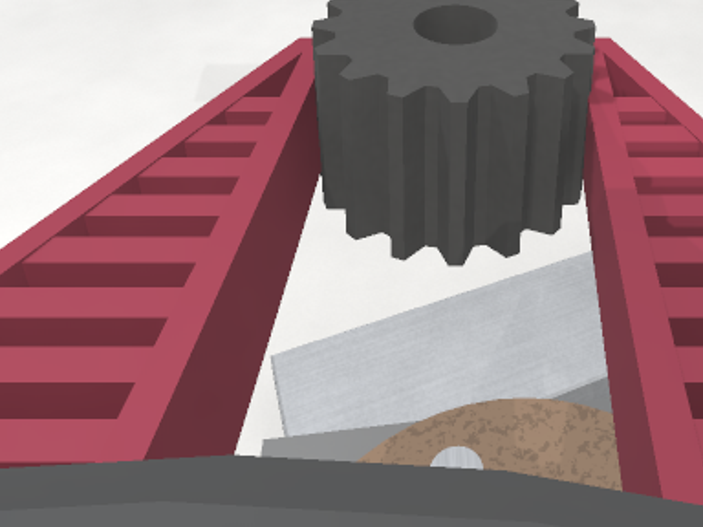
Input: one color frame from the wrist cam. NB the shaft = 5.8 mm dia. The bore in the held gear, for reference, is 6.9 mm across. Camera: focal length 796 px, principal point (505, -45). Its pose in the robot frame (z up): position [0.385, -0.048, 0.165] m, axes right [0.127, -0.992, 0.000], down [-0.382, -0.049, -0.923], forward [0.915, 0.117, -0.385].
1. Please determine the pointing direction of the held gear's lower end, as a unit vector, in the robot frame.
[0.00, 0.04, -1.00]
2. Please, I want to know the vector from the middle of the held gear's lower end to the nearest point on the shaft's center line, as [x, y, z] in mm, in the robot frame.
[-0.3, 0.6, 0.0]
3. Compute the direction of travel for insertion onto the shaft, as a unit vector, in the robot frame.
[0.00, 0.00, -1.00]
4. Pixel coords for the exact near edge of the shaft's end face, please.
(457, 499)
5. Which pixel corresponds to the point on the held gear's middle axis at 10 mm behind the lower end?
(454, 70)
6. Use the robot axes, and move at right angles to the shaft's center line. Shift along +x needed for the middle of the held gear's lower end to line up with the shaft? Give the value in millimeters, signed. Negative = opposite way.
-0.3
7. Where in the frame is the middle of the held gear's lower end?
(453, 169)
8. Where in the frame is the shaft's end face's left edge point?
(429, 474)
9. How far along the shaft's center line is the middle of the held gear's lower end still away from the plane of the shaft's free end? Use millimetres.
39.2 mm
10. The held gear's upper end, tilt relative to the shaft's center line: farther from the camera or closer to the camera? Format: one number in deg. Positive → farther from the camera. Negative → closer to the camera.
0
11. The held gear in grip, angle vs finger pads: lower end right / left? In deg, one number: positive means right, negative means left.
-2
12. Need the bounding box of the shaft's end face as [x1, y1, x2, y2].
[429, 446, 483, 499]
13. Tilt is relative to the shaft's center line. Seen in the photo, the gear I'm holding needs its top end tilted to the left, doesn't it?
Yes
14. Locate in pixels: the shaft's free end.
(456, 471)
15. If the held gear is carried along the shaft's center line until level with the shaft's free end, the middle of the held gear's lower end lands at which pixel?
(462, 470)
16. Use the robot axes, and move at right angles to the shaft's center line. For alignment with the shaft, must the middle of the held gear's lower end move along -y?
No
